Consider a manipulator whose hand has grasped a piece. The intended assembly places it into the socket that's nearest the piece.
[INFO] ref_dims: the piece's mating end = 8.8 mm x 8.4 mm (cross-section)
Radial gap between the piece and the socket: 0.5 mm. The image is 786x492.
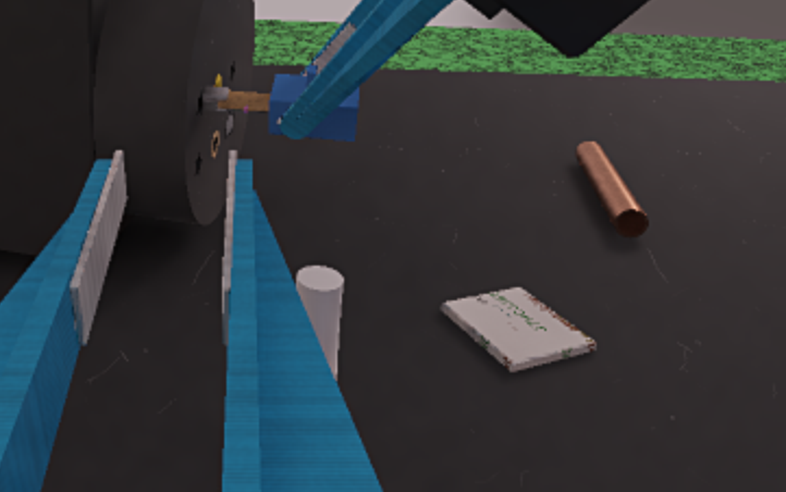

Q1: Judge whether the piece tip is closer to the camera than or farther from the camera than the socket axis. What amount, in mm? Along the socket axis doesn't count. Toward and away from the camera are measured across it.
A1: Can't tell exactly from this view: probably between 3.0 mm closer and 11.0 mm farther. A closer look or another angle would help.
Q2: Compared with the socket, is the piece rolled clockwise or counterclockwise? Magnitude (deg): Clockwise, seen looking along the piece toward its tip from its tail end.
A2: Hard to tell from this view: somewhere between 9 degrees clockwise and 35 degrees counterclockwise. I'd look again from closer, or from another side.
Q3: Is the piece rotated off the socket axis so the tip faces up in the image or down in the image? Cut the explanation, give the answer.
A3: down
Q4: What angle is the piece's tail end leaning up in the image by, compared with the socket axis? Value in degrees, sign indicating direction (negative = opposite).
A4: 2
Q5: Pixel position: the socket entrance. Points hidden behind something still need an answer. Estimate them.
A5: (200, 103)
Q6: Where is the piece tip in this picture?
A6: (204, 97)
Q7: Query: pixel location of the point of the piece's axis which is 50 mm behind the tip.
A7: (339, 109)
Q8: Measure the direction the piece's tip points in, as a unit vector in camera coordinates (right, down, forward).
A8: [-0.99, -0.09, 0.13]
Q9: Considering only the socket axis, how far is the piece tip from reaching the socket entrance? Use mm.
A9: 0.4 mm
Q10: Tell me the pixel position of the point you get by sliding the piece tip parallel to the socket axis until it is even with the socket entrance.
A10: (203, 97)
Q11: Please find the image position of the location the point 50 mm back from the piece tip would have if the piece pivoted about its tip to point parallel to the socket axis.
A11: (338, 113)
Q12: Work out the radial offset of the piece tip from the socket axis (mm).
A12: 3.5 mm
